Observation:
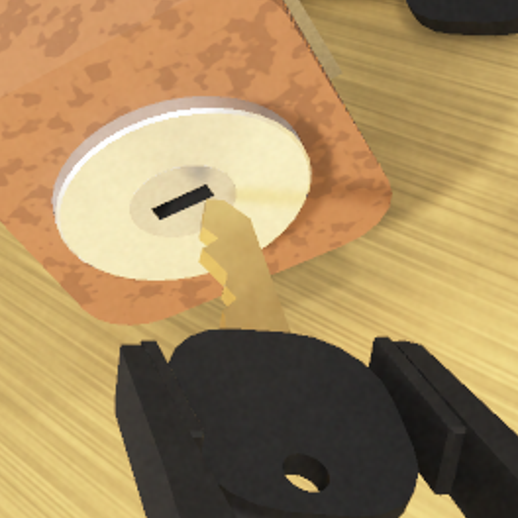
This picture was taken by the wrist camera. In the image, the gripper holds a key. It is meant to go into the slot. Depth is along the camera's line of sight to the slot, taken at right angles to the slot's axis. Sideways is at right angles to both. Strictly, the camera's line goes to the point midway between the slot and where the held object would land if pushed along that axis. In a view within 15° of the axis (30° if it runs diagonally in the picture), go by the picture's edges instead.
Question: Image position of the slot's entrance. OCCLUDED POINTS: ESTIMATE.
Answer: (182, 202)
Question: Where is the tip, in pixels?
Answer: (213, 206)
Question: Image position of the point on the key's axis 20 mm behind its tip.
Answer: (254, 335)
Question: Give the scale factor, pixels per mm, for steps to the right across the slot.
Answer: 8.6
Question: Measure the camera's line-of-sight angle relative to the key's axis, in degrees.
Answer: 43
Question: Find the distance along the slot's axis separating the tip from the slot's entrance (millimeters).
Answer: 3
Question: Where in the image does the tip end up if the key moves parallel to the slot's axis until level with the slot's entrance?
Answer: (206, 190)
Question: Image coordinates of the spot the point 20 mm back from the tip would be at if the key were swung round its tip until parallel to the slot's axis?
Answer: (271, 347)
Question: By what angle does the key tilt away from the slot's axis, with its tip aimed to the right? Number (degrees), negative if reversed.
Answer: 3
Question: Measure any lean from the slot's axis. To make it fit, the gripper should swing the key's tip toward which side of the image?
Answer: Left
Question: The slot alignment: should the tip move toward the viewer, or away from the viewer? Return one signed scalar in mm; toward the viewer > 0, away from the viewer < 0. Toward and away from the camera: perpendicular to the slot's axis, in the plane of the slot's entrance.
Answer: -1
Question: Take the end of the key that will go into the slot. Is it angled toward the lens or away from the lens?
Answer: Away from the lens
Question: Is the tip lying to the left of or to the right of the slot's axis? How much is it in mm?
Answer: 3 mm right
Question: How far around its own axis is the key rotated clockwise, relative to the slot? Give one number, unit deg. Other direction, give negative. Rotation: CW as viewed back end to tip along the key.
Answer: 37
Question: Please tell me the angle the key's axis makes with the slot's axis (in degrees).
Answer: 8
